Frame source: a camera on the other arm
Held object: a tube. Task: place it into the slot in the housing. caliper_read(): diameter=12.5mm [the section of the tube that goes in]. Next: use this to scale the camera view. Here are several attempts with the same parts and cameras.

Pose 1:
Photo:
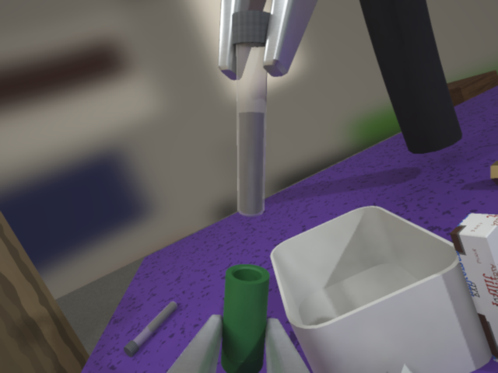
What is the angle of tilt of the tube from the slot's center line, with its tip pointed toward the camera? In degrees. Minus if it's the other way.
-11.2

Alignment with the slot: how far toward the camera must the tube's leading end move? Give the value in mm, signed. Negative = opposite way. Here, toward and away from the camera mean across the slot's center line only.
0

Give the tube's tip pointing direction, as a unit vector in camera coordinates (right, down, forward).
[-0.01, 0.95, 0.31]

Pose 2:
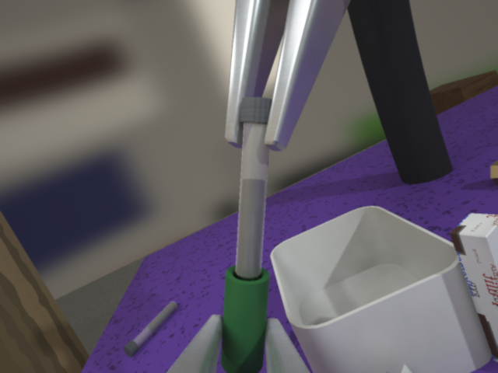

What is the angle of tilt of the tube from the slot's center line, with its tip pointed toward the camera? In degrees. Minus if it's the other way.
0.0

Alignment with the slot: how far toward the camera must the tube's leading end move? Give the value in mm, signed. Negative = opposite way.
0

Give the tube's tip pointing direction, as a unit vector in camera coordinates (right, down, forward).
[-0.06, 0.99, 0.12]

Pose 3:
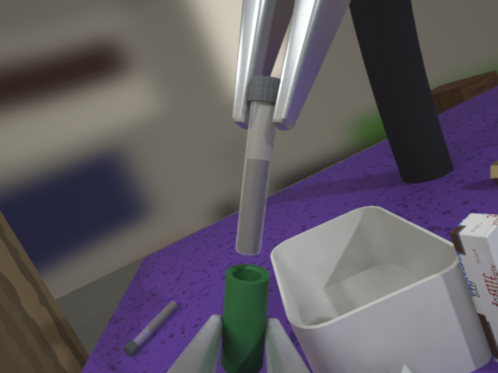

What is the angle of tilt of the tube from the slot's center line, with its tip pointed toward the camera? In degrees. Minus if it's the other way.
-0.9

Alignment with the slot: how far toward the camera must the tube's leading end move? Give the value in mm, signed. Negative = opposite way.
3

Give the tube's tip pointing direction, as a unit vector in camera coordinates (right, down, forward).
[-0.11, 0.98, 0.13]

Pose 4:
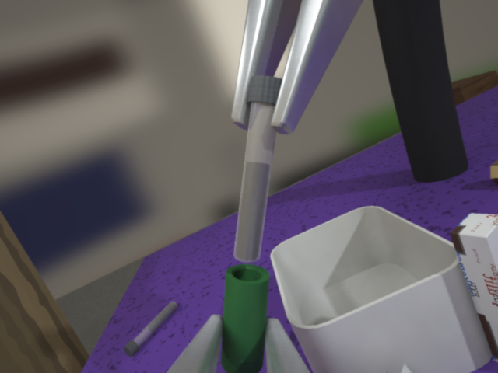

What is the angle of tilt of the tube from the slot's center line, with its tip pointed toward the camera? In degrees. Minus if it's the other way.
-2.1

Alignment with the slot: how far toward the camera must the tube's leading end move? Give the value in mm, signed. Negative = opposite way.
-2

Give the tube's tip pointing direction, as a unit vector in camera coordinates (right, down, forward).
[-0.12, 0.98, 0.16]

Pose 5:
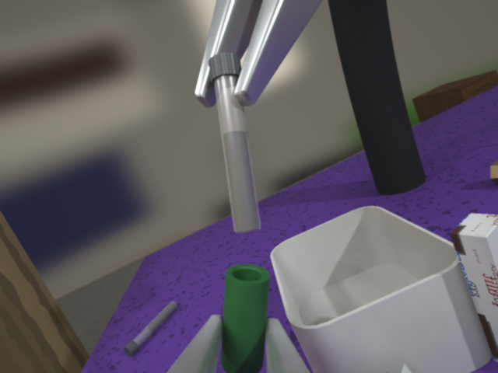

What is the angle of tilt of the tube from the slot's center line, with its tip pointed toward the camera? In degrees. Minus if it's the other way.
13.4

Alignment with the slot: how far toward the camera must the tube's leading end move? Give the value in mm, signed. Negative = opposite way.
-6

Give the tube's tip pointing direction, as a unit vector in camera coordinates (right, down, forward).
[0.14, 0.98, -0.11]

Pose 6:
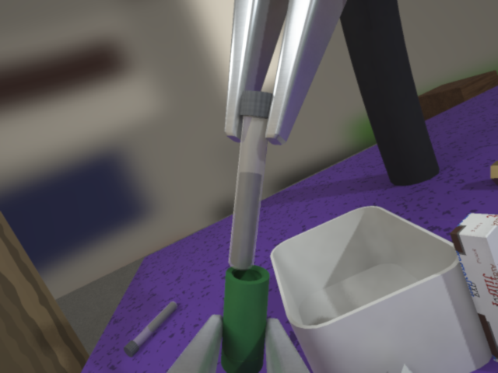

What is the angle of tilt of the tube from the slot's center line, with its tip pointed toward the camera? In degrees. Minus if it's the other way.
-1.6

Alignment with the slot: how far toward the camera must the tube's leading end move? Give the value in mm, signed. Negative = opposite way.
3

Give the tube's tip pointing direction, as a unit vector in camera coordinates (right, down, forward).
[-0.11, 0.98, 0.15]
